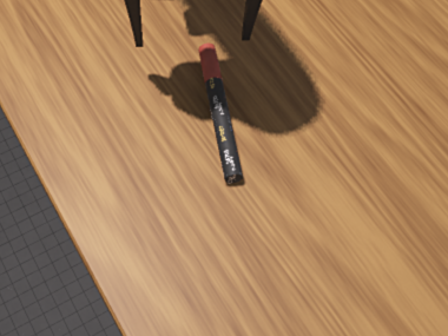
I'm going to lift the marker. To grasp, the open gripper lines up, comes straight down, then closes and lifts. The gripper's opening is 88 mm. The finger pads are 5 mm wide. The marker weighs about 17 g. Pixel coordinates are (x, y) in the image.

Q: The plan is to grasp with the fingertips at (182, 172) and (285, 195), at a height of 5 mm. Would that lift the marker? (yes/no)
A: no
